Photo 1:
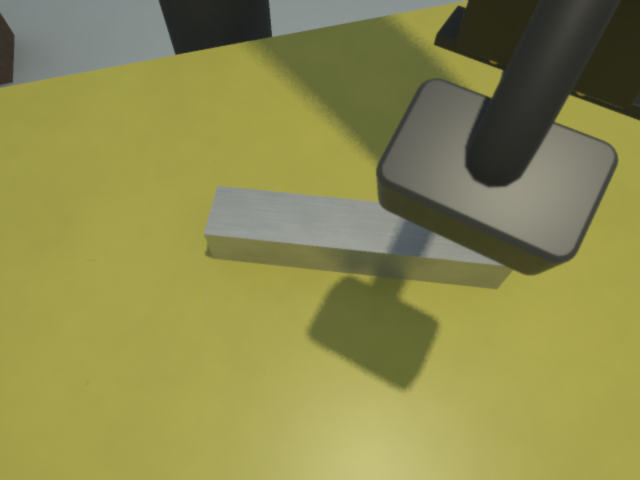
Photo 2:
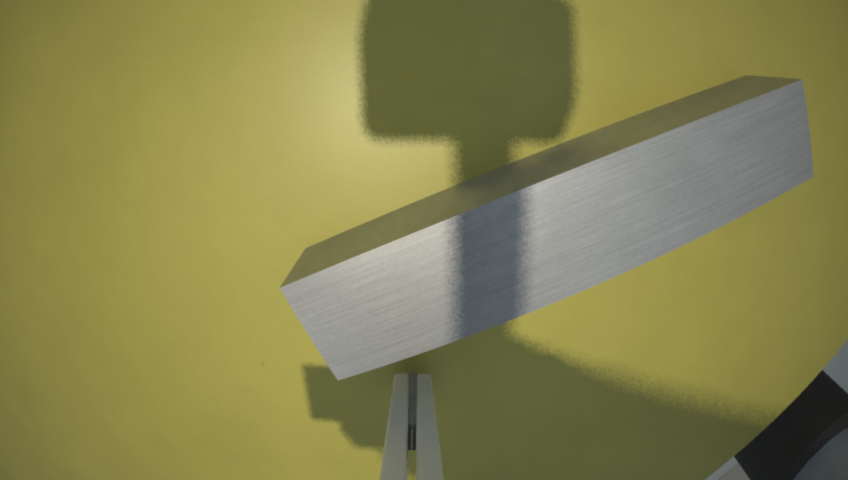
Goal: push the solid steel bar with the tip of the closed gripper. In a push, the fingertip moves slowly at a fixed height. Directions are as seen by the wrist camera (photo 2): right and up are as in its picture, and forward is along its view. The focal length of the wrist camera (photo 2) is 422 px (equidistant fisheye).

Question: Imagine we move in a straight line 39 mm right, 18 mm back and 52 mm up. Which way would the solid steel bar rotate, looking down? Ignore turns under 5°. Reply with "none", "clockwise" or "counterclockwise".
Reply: clockwise
